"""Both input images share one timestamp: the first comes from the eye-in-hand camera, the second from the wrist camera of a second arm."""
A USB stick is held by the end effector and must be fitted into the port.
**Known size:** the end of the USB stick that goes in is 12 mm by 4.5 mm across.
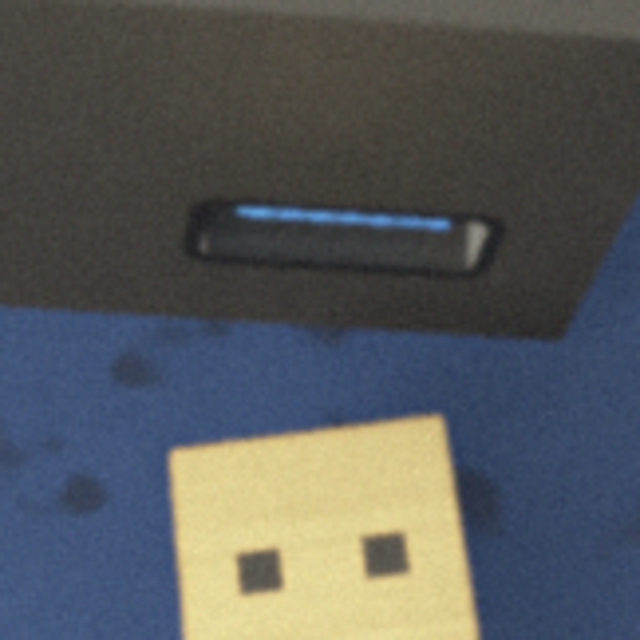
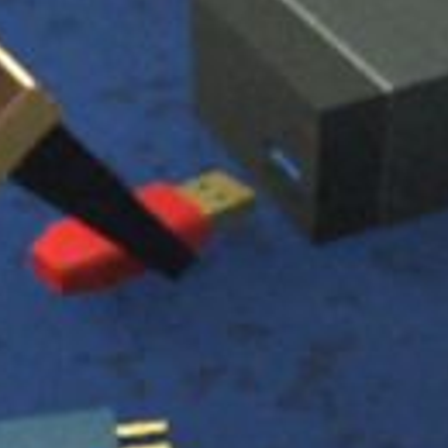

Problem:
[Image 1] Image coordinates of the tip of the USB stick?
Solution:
(307, 446)

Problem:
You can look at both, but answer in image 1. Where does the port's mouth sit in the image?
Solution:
(342, 238)

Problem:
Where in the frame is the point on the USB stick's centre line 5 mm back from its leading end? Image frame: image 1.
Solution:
(321, 562)

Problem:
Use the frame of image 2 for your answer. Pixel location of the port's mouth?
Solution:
(282, 169)

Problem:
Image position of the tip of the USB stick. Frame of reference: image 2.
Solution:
(238, 191)

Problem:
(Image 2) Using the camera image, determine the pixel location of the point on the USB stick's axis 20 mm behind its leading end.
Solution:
(145, 230)

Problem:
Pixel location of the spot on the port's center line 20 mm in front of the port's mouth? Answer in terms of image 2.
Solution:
(183, 198)

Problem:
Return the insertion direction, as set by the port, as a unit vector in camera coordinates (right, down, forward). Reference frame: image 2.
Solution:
[0.87, -0.27, 0.42]

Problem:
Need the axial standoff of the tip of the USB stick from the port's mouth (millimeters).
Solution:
8.4

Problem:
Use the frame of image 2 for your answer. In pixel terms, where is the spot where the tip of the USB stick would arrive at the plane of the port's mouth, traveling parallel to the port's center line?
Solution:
(278, 179)

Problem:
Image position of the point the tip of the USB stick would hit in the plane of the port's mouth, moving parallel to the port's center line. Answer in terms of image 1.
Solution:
(309, 265)

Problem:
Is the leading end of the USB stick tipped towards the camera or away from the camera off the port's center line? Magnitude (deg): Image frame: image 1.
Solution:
1° towards

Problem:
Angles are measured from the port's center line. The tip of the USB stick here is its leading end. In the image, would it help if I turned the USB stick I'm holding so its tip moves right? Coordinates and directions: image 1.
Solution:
Yes

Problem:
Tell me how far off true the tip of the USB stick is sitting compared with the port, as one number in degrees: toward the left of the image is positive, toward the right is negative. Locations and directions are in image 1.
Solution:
8°

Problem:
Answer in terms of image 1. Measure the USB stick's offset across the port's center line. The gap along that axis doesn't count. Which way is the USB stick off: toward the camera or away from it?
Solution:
Away from the camera, 2.9 mm.

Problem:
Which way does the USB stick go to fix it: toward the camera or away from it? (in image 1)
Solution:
Toward the camera, 2.9 mm.

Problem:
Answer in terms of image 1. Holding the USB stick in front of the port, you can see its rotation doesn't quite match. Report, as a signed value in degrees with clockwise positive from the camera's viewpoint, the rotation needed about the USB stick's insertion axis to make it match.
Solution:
+8 degrees
